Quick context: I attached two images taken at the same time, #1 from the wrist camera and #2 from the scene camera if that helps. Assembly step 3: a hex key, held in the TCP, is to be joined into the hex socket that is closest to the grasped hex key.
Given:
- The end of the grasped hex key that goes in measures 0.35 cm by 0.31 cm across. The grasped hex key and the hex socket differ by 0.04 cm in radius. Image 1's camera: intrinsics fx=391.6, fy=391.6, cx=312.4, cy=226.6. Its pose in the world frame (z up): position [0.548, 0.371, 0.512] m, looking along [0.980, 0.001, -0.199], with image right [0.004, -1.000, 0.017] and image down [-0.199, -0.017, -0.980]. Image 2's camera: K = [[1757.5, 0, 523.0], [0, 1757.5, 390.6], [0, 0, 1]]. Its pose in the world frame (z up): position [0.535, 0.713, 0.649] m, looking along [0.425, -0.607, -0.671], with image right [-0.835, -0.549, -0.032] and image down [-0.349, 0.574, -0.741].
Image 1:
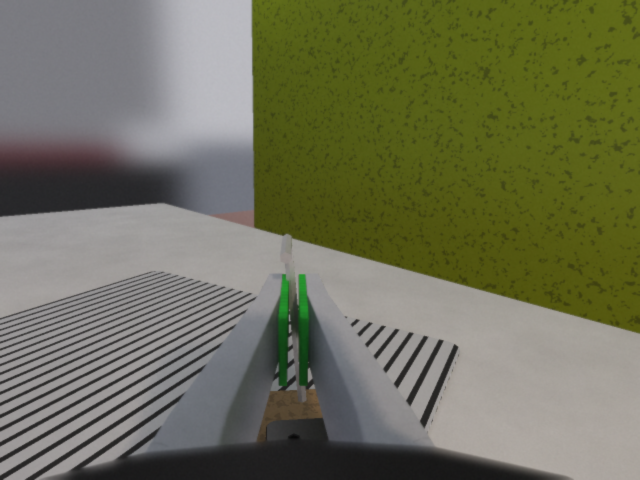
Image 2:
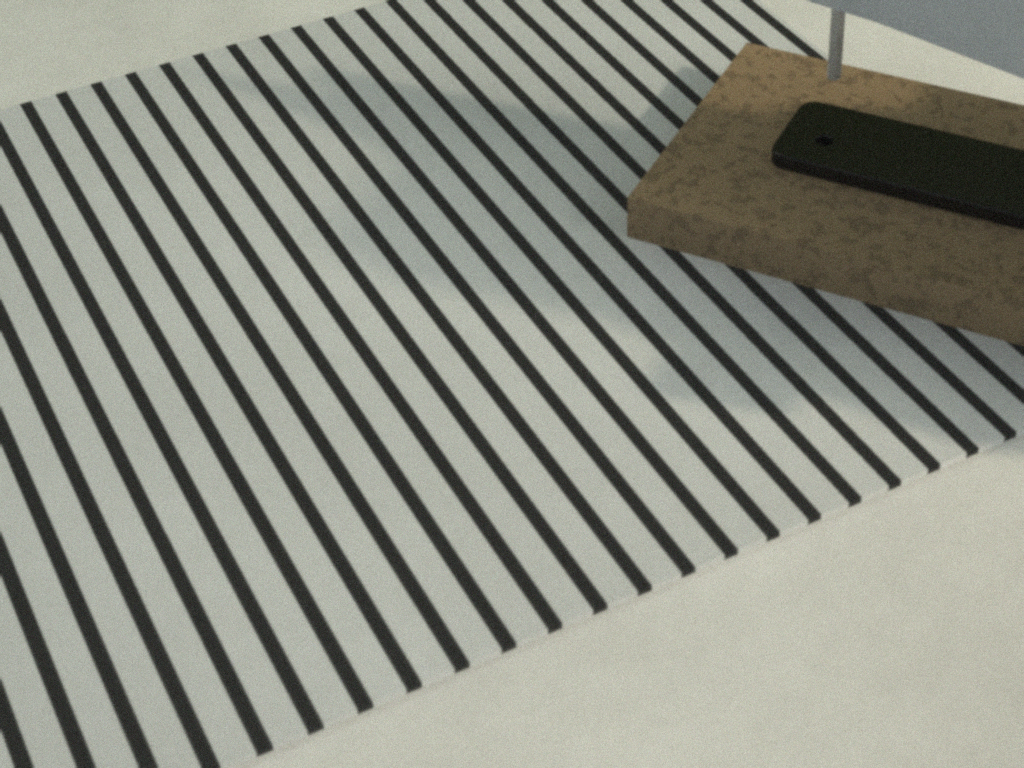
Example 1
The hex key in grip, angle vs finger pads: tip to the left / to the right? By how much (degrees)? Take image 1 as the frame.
right, 5°
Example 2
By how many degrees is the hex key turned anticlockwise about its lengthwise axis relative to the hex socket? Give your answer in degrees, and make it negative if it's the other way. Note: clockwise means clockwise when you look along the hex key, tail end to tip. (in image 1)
-4
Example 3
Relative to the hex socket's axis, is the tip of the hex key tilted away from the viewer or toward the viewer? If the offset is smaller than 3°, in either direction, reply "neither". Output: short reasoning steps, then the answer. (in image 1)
If it were straight, the hex key would be seen about 55° from end-on
It's seen about 54° from end-on
Its tail end leans 55 - 54 = 1° toward the viewer, so its tip points away from the viewer
Answer: neither
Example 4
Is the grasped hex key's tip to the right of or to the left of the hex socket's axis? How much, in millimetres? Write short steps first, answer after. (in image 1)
Tip at (302, 399), hex socket at (294, 438)
Gap along the axis ≈ 16.0 mm
Pushed straight in, it lands at (301, 437)
Its miss has a component of 7.7 px to the right
Scale that way ≈ 2.65 px/mm
Offset = 7.7 / 2.65 = 2.9 mm
Answer: right, 2.9 mm
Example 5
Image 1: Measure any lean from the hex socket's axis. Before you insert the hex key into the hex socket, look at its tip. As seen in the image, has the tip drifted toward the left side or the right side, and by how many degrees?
The right side, 5 degrees
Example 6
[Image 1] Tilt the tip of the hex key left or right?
Left
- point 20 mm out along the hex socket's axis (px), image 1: (294, 390)
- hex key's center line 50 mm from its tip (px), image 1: (290, 271)
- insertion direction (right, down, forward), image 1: [-0.02, 0.98, 0.20]
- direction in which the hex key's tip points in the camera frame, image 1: [0.08, 0.97, 0.21]
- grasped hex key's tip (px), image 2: (833, 77)
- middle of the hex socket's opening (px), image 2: (824, 140)
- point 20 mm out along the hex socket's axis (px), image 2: (832, 69)
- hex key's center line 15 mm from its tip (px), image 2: (837, 25)
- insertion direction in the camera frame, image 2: [0.03, 0.74, 0.67]
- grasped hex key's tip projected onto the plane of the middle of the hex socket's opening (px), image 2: (828, 133)
